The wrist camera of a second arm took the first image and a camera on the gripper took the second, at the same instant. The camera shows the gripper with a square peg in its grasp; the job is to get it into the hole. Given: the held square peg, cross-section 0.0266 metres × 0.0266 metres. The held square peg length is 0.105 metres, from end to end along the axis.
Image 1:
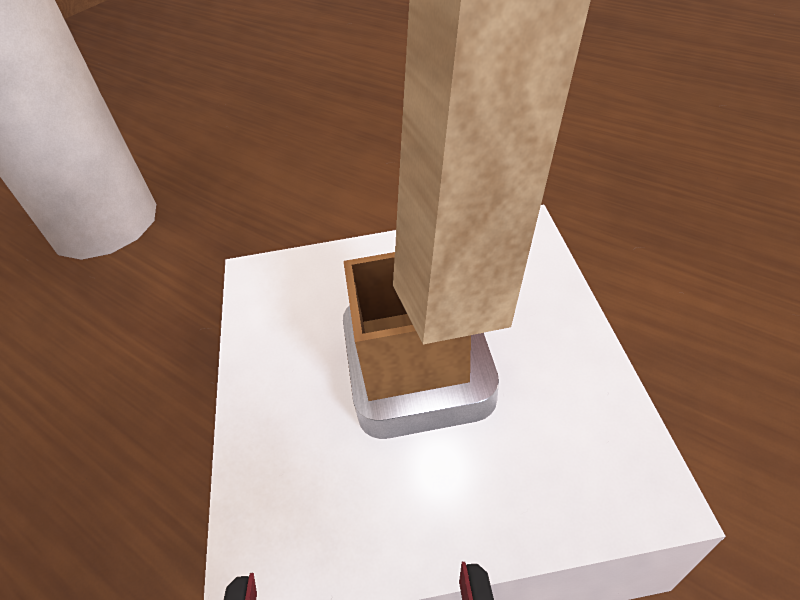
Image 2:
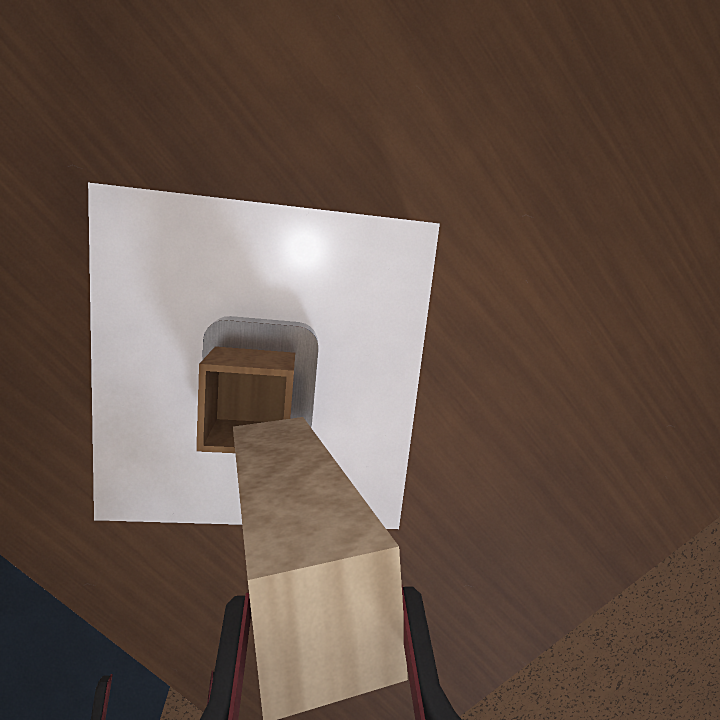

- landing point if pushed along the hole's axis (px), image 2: [272, 449]

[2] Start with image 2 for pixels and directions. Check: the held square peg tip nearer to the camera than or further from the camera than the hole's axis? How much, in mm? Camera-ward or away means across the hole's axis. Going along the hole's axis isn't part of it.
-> 12.9 mm further

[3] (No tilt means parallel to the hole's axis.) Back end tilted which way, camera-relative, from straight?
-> Toward the camera.

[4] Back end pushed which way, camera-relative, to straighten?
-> Away from the camera.
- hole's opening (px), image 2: [244, 411]

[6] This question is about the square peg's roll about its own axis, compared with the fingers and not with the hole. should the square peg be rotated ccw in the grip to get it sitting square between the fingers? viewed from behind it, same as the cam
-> no

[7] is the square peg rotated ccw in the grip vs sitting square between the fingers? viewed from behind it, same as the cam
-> yes
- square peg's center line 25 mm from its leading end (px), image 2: [279, 477]

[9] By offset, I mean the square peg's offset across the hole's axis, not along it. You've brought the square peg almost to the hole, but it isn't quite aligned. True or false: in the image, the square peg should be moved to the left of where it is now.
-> True

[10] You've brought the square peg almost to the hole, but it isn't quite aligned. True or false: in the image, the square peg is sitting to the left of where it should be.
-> False
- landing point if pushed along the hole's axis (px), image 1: [450, 318]
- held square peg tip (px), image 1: [449, 305]
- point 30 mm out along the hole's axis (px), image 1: [395, 215]
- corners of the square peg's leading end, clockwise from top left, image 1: [392, 285], [472, 272], [511, 327], [422, 344]

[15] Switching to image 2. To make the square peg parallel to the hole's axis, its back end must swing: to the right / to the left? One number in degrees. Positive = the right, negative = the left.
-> -8

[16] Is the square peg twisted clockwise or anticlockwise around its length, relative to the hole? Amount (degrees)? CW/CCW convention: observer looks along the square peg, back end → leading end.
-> 9° anticlockwise

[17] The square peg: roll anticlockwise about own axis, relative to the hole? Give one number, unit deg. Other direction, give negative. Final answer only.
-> 9
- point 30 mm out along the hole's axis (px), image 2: [233, 441]
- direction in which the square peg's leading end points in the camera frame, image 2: [-0.28, -0.11, 0.95]
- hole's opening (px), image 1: [403, 289]
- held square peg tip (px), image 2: [271, 455]

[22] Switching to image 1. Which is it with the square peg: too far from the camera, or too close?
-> Too close to the camera, 13.3 mm.

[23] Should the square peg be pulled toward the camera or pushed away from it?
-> pushed

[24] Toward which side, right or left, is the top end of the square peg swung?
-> right

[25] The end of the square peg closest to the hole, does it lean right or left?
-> It leans left.
